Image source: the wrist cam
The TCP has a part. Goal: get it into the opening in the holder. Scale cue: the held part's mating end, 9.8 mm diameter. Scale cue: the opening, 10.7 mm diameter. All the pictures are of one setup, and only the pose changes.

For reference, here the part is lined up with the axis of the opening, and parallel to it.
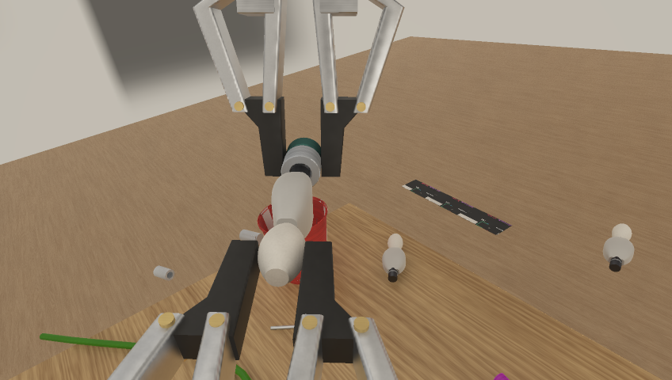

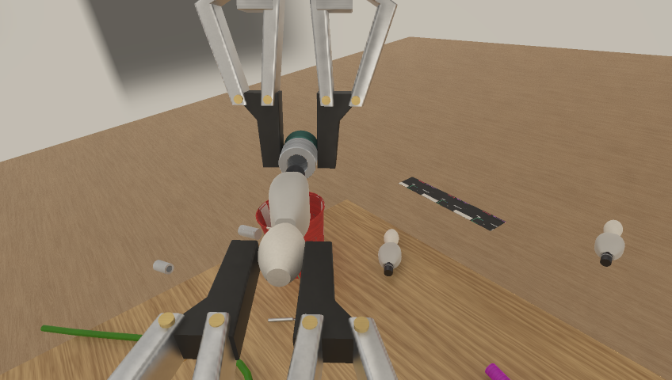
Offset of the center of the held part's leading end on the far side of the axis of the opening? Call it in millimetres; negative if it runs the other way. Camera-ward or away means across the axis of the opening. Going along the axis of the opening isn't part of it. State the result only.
0.0

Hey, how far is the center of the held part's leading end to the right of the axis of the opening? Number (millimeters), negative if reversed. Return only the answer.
0.1

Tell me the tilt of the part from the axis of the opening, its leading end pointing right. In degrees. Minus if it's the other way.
-2.3

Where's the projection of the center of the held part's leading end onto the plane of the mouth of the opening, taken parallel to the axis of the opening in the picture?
(297, 164)

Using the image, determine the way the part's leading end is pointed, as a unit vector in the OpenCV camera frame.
[-0.01, -0.51, 0.86]

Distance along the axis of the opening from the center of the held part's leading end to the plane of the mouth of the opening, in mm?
9.6 mm

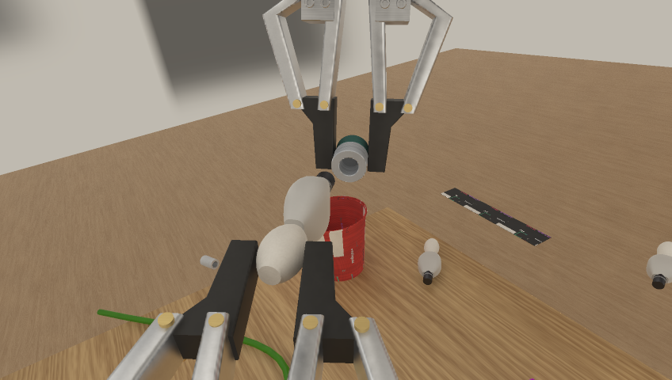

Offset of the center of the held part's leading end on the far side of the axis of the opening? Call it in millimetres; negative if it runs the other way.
-0.8

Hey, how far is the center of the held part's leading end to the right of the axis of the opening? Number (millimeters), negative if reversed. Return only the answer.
-9.6

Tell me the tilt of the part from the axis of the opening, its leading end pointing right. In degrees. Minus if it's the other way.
6.0

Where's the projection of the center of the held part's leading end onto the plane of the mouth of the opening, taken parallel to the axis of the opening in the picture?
(332, 160)

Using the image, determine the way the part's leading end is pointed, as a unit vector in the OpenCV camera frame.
[0.24, -0.46, 0.86]

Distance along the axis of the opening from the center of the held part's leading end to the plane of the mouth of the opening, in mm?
22.4 mm

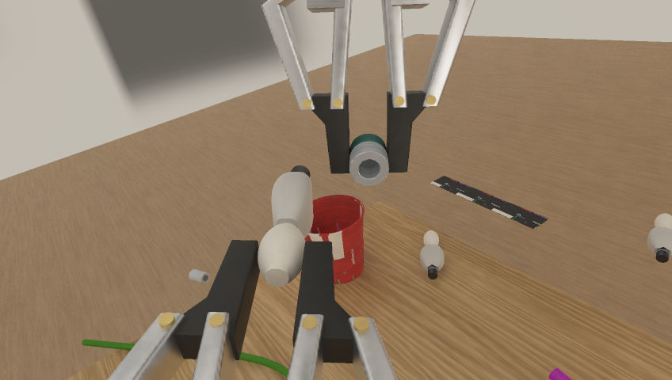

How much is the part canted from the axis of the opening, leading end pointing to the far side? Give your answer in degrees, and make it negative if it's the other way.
0.0

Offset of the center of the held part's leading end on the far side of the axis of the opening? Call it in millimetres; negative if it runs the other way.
5.2

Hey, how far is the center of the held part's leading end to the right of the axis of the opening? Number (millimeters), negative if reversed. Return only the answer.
-34.0

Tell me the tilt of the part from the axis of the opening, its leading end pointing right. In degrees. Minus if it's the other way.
0.0

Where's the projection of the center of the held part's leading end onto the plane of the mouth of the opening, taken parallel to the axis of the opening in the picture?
(300, 173)

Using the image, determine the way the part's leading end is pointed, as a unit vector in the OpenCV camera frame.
[0.03, -0.51, 0.86]

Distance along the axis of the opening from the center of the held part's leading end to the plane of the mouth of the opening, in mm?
0.1 mm

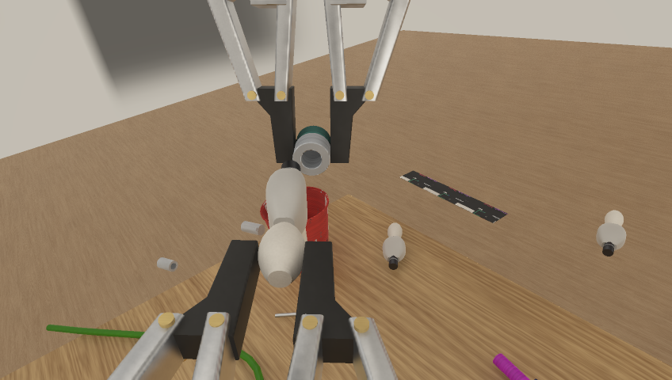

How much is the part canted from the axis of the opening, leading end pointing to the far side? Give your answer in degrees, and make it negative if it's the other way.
-1.4

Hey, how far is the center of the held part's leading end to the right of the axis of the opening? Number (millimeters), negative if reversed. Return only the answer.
-9.4

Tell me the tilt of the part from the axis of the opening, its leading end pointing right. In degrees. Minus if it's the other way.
-3.5

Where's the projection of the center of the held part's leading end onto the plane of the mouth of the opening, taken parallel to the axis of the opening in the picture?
(293, 157)

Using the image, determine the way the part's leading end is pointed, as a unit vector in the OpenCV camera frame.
[-0.04, -0.55, 0.83]

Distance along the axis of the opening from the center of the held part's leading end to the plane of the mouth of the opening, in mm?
11.9 mm

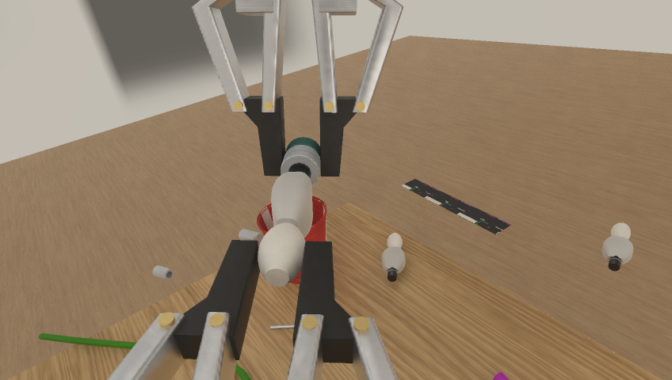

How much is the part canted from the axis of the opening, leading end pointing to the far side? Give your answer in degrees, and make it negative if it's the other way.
-0.1

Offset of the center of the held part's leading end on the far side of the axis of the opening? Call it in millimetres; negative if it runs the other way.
0.0

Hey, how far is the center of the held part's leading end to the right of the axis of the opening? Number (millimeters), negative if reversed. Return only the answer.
0.1

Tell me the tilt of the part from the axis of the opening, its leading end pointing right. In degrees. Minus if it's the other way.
-0.1

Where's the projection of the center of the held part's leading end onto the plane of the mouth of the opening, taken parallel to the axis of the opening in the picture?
(300, 173)

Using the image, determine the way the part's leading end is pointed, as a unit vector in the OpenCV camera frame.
[0.03, -0.51, 0.86]

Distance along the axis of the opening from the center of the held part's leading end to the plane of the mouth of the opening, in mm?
0.2 mm

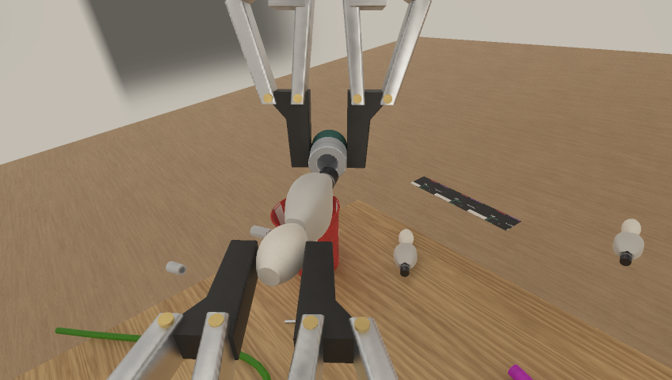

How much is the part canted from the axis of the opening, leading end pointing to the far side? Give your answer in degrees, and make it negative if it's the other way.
-1.8

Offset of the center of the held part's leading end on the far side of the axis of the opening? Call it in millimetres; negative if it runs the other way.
1.3

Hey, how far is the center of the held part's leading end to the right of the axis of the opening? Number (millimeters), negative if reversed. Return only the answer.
1.5

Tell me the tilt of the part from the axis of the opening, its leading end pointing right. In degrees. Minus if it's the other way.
13.3

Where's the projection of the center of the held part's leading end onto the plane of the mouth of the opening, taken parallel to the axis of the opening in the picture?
(330, 166)

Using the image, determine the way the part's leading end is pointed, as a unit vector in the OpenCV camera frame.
[0.27, -0.50, 0.83]

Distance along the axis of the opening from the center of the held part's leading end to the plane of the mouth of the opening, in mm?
8.8 mm
